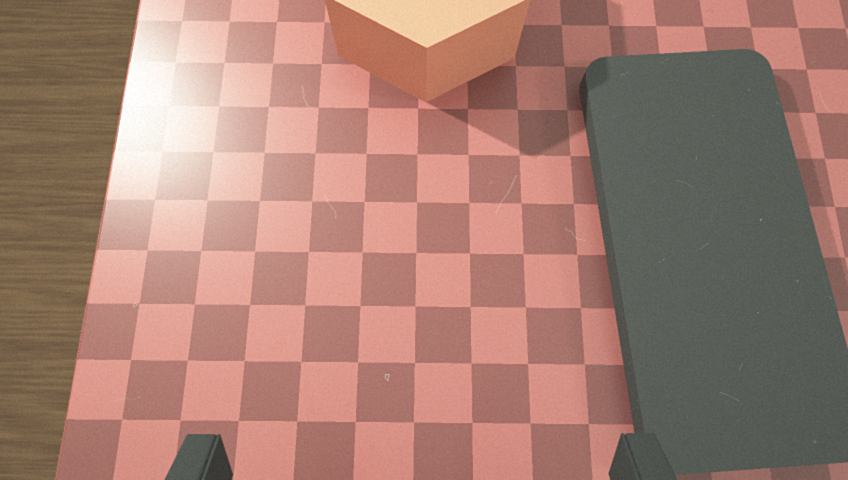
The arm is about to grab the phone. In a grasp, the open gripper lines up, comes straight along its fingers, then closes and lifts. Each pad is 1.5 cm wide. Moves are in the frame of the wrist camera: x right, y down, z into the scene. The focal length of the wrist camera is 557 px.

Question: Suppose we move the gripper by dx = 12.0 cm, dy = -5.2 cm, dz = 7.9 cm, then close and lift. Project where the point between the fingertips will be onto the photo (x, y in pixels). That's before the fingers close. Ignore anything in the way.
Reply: [744, 233]

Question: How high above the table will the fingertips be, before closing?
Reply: 0.6 cm

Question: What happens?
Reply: A finger hits the phone on the way in.
